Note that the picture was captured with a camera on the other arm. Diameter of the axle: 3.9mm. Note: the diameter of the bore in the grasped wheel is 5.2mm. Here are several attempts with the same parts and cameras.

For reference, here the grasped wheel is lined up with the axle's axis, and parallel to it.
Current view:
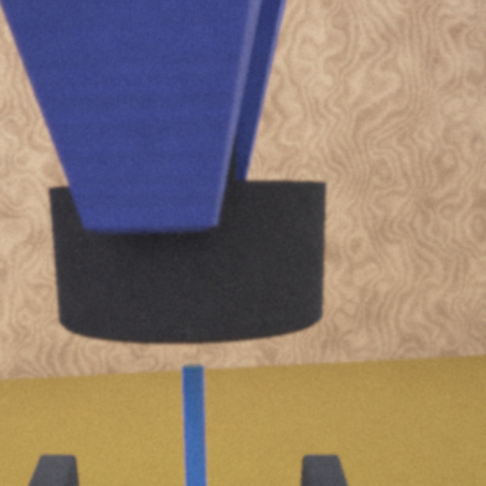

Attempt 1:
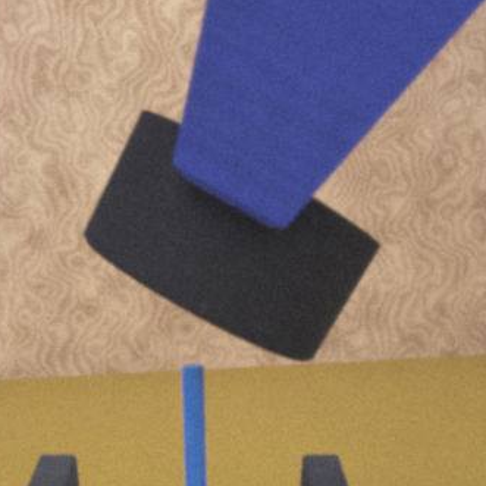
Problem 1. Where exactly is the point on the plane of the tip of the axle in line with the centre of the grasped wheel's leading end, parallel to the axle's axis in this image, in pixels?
[200, 362]

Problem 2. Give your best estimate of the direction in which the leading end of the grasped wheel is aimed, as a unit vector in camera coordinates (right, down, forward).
[-0.48, 0.85, 0.23]

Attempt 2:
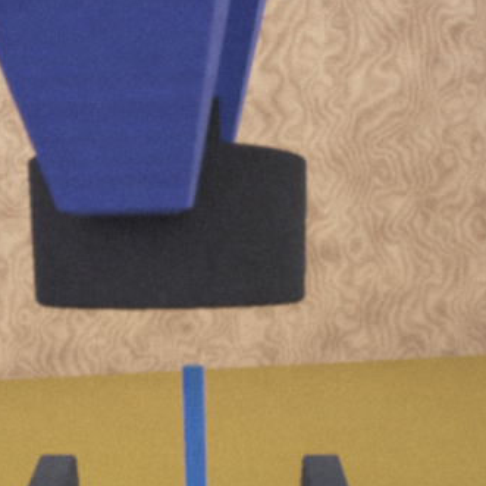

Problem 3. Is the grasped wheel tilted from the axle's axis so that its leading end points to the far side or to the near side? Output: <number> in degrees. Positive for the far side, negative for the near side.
-5

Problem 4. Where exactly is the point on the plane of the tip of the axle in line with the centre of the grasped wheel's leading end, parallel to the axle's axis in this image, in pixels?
[173, 367]

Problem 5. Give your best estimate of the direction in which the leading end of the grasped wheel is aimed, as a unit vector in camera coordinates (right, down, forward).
[0.01, 0.99, 0.17]

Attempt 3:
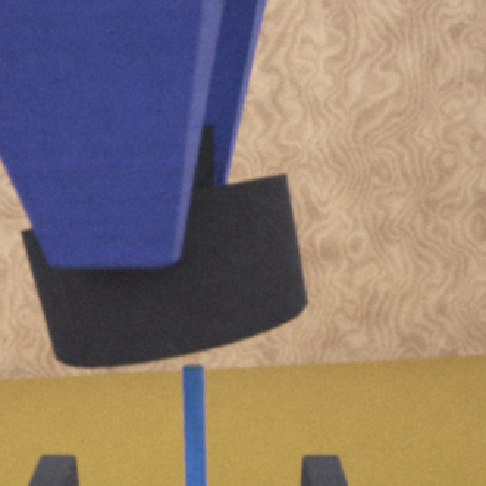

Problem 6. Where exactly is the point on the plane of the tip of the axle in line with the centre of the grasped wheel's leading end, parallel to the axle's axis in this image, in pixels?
[183, 363]

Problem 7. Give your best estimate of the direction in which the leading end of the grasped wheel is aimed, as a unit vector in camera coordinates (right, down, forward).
[0.21, 0.94, 0.26]

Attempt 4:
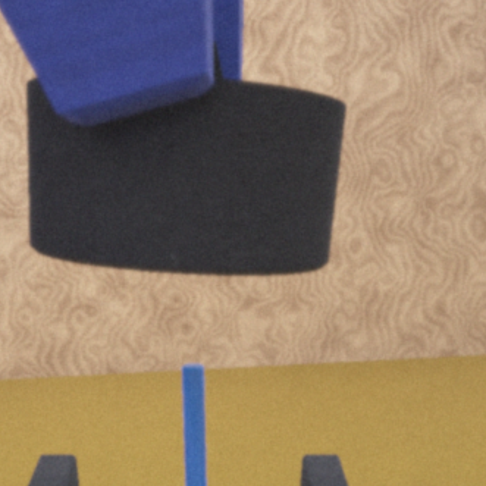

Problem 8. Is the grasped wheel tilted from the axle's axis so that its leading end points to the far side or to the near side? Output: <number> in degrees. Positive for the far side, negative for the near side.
2

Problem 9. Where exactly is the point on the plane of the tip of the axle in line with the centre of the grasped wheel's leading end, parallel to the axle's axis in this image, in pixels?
[184, 380]

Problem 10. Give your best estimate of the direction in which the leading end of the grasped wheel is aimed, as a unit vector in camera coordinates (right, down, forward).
[-0.06, 0.95, 0.29]

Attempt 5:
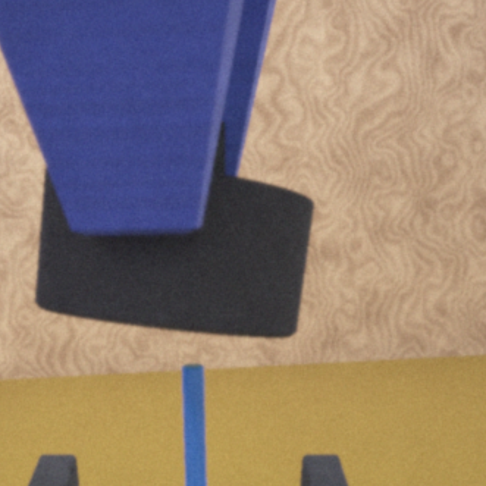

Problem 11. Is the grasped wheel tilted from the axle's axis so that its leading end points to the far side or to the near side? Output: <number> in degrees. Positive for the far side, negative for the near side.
-6

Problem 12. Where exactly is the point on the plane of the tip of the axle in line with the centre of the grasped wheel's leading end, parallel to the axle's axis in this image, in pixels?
[168, 365]

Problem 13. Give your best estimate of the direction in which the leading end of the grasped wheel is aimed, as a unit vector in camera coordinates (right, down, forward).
[-0.12, 0.98, 0.15]

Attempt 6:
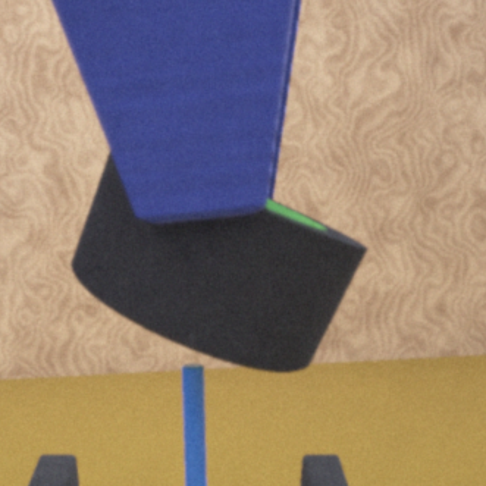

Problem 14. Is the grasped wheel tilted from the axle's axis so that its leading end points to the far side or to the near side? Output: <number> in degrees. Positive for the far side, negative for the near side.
6

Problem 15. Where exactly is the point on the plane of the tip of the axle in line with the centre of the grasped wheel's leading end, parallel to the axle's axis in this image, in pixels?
[194, 362]

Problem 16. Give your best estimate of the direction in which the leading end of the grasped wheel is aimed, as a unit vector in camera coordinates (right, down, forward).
[-0.39, 0.86, 0.32]
